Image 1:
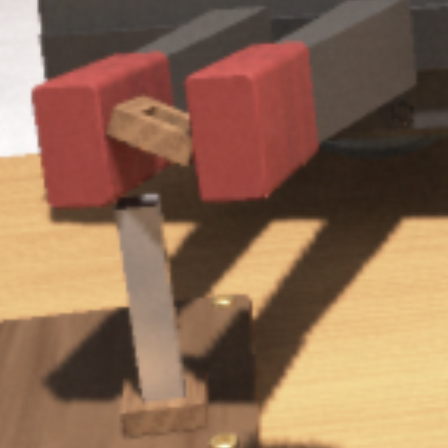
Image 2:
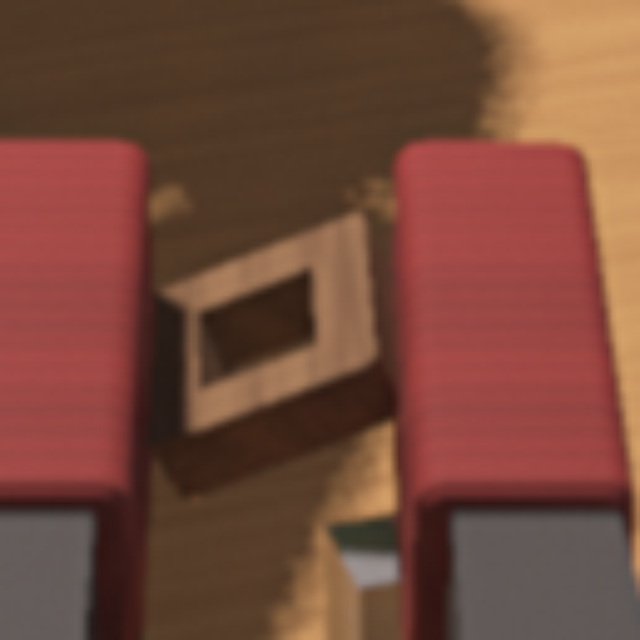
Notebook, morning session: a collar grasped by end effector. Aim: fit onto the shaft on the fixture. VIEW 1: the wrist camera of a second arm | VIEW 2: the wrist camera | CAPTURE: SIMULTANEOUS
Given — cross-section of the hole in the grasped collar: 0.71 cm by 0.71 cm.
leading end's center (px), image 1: [159, 144]
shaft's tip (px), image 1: [136, 201]
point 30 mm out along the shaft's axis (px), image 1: [109, 12]
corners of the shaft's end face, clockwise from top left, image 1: [117, 198], [158, 193], [157, 205], [114, 210]
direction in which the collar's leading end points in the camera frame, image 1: [-0.34, 0.90, 0.27]
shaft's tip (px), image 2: [395, 545]
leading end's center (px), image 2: [290, 385]
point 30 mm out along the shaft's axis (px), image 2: [391, 63]
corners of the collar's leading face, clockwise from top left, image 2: [180, 353], [395, 268], [409, 419], [181, 506]
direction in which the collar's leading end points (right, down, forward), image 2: [0.43, 0.73, 0.53]
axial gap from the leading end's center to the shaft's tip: 9.7 mm
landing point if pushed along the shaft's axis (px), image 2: [294, 531]
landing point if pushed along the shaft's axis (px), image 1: [168, 204]
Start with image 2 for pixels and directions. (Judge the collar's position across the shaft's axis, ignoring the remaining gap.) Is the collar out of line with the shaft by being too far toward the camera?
No
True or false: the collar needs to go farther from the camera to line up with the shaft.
False
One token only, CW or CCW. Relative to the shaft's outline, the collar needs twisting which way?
CCW
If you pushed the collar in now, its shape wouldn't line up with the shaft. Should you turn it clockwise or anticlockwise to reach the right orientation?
Turn it anticlockwise.
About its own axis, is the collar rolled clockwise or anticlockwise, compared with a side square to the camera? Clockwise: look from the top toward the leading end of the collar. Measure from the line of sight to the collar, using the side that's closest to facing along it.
clockwise
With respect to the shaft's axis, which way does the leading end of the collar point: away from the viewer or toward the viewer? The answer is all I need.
away
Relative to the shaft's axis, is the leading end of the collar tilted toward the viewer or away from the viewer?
away
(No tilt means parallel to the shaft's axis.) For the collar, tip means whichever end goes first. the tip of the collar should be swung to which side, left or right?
left
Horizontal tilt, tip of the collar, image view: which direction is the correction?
Left
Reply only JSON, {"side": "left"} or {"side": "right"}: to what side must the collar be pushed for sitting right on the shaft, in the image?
{"side": "right"}
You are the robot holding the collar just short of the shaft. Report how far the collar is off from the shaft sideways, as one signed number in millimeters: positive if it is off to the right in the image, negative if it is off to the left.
-5.7 mm
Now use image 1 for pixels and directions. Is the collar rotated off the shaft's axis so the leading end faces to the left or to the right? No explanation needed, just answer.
left
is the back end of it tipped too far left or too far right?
right
